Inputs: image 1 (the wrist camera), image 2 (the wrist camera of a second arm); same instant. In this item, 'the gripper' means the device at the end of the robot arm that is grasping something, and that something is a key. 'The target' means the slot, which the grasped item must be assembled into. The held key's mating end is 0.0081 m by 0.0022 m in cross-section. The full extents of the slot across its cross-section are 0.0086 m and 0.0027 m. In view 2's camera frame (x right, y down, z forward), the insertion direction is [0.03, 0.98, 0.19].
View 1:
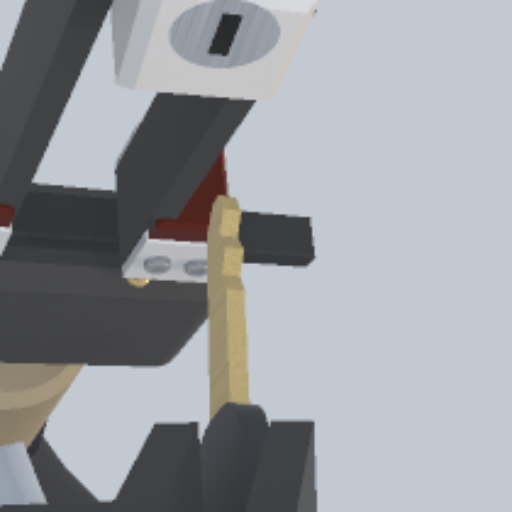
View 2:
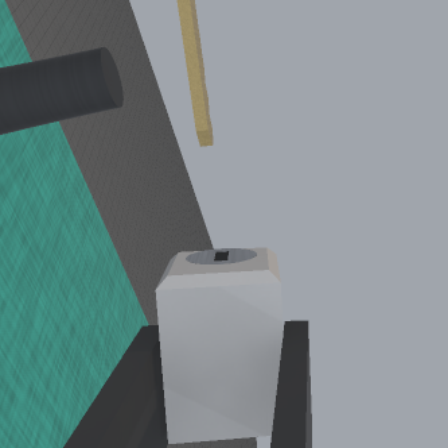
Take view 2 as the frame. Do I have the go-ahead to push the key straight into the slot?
Not yet. Swing the key's back end 4° right, pivoting on its leading end. Turn it 3° counterclockwise, as seen from its back end. Shift the key 1.4 mm right and 4.3 mm away from the camera. Then guide it straight in.
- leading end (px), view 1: [224, 201]
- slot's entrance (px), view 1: [224, 35]
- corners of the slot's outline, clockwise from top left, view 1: [222, 12], [243, 15], [227, 56], [207, 53]
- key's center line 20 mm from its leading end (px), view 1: [227, 348]
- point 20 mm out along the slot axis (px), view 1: [240, 167]
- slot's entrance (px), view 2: [221, 256]
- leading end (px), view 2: [206, 145]
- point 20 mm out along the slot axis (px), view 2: [215, 155]
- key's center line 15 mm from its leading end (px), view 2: [195, 63]
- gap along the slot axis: 22.2 mm
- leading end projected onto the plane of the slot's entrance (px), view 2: [214, 261]
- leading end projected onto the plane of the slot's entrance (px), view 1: [208, 54]

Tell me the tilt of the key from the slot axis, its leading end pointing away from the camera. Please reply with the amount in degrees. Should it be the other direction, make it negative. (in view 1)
+1
